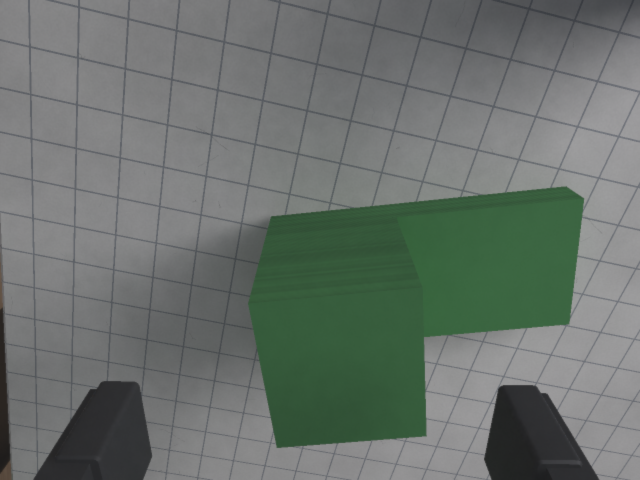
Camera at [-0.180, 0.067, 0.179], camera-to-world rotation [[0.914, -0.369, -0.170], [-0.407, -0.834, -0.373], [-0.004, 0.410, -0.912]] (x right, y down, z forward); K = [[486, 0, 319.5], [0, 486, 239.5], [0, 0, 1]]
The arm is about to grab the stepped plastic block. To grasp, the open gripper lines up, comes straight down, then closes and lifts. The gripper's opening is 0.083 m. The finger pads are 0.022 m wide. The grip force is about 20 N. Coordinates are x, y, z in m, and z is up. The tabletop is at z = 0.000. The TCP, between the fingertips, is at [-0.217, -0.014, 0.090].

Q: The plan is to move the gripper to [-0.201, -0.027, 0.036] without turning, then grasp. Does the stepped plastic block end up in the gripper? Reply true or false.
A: true

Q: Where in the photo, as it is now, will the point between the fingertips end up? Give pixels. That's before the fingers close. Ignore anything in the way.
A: [376, 317]

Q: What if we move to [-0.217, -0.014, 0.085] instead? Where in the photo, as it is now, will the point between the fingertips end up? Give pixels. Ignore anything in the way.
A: [319, 409]
